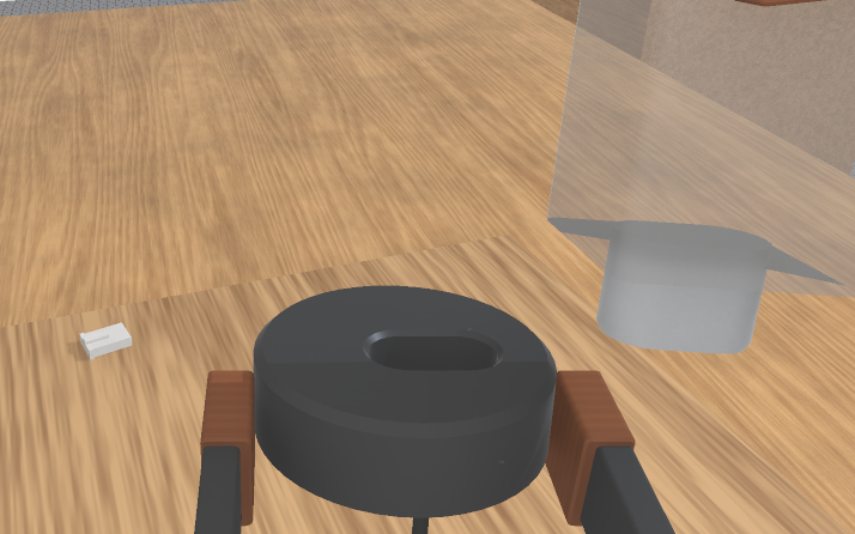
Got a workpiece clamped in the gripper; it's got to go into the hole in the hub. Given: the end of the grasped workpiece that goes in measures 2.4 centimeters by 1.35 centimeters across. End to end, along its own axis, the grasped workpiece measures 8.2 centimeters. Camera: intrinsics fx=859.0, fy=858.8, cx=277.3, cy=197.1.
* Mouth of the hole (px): [432, 348]
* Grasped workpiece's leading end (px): [671, 335]
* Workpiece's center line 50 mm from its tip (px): [732, 23]
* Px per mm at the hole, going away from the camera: 2.6

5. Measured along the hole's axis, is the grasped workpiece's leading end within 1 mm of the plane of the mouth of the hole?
No
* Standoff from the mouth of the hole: 13.3 mm
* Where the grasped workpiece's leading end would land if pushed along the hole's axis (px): [659, 406]
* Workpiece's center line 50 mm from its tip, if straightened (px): [721, 24]

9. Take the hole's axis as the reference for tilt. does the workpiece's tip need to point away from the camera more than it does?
yes

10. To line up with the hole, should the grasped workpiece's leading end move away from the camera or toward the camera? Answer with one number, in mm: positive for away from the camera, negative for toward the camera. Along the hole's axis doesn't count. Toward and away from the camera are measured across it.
7.4

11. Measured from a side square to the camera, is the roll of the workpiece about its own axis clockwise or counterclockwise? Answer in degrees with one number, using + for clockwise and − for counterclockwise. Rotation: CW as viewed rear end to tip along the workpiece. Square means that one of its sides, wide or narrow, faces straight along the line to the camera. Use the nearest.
-28

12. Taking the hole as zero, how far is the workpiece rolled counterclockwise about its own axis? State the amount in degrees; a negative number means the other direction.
0

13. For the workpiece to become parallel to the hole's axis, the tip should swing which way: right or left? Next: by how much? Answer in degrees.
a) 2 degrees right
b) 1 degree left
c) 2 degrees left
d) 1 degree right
a

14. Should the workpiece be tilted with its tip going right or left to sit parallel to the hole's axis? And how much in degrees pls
Right, 2 degrees
